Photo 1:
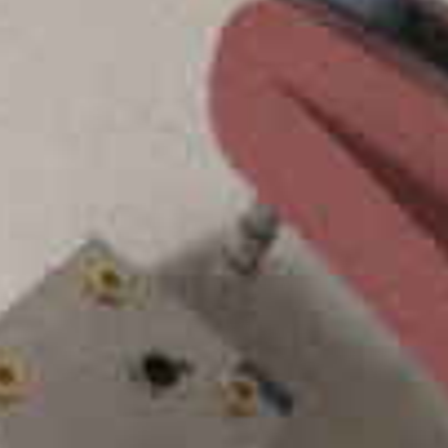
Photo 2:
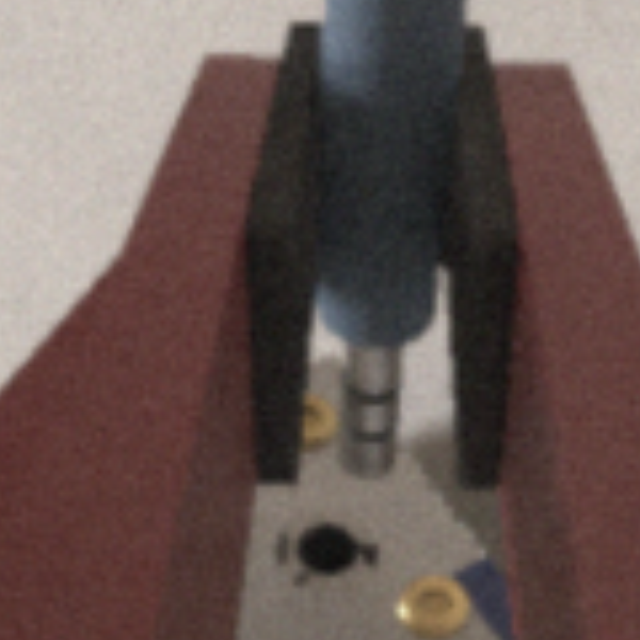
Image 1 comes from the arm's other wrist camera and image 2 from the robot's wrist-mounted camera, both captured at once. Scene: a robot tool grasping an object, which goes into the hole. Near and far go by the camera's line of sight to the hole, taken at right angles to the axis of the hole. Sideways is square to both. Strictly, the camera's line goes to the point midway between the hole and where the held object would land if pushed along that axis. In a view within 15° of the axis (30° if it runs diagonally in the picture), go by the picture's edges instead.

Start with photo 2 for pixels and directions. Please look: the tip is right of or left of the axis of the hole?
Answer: right

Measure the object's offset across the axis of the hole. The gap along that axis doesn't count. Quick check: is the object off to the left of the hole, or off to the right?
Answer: It's off to the right.
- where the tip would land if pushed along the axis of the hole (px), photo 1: (174, 356)
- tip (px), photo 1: (220, 294)
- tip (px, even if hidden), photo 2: (367, 464)

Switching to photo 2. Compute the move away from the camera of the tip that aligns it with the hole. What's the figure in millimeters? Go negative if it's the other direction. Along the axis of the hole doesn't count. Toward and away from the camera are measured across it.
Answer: -1.3
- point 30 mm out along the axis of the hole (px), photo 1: (322, 136)
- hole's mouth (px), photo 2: (327, 549)
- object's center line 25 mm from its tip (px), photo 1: (342, 56)
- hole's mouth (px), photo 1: (159, 371)
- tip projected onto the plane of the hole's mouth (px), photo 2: (364, 534)

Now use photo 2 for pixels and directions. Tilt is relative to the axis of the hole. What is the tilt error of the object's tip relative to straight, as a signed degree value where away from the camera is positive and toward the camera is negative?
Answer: -6.8°

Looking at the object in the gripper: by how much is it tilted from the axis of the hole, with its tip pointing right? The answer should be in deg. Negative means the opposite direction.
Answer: -0.8
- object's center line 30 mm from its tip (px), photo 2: (391, 67)

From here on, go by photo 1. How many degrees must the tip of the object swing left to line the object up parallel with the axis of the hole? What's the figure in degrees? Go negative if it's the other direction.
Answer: 5.2

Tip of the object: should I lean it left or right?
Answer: Left.

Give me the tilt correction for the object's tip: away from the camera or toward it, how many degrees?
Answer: Away from the camera, 4.4°

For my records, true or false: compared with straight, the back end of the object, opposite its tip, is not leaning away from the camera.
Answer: False
